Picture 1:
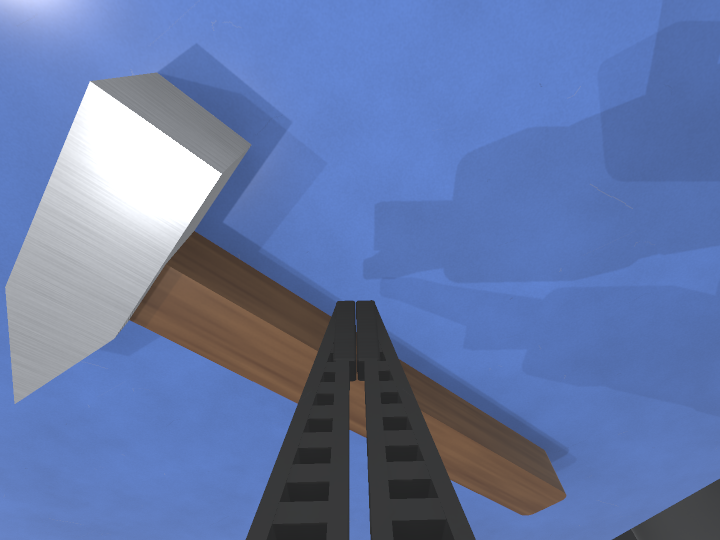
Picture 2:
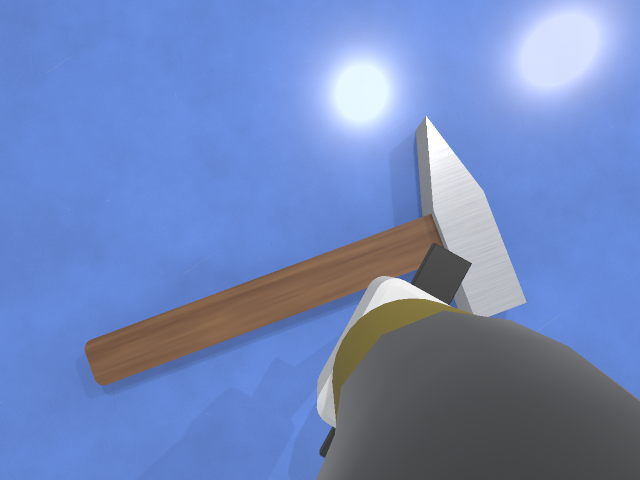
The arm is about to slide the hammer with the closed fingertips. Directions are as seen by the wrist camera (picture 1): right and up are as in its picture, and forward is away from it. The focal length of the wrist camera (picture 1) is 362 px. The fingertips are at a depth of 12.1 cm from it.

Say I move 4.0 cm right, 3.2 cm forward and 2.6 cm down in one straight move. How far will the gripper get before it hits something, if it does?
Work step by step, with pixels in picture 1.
Path of the gripper's tip: (355, 310) to (451, 363)
Height above the table: 2.0 cm to 0.8 cm
Nothing is in the way.
Answer: All the way

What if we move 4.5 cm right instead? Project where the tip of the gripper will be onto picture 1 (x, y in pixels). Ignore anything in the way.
(492, 310)

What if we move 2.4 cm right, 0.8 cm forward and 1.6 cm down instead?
(424, 353)

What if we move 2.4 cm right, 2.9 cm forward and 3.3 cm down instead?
(413, 381)
